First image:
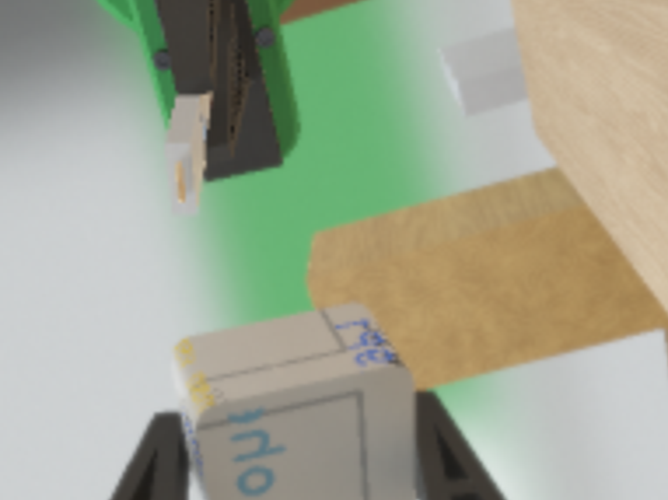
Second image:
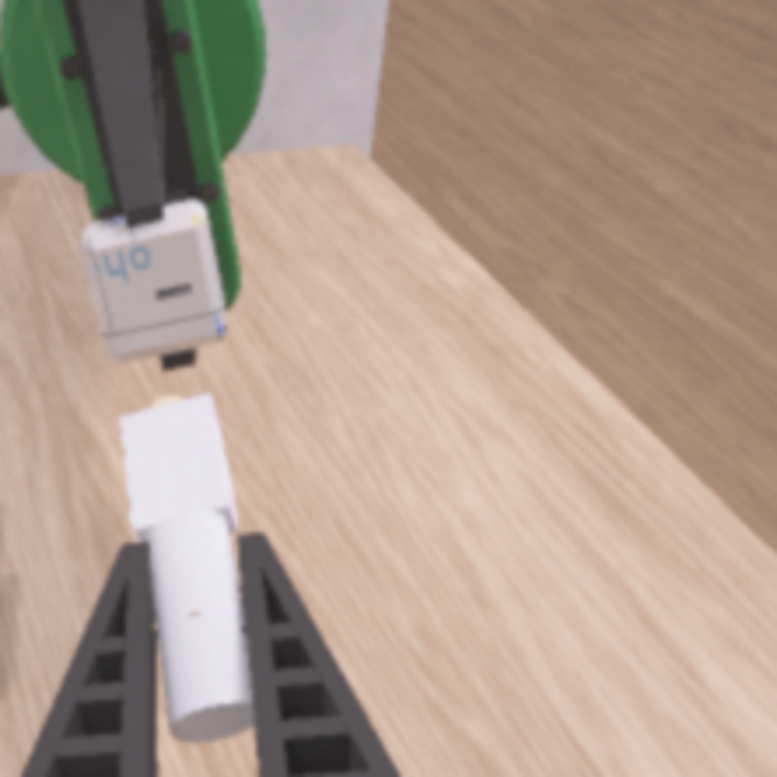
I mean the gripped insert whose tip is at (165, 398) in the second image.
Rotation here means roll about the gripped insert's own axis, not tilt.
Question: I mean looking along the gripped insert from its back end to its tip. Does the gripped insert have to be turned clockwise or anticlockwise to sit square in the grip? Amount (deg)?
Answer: 9° clockwise
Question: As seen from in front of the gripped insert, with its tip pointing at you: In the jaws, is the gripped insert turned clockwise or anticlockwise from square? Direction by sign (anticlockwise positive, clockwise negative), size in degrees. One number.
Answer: -9
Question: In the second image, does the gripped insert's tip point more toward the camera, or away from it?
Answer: away
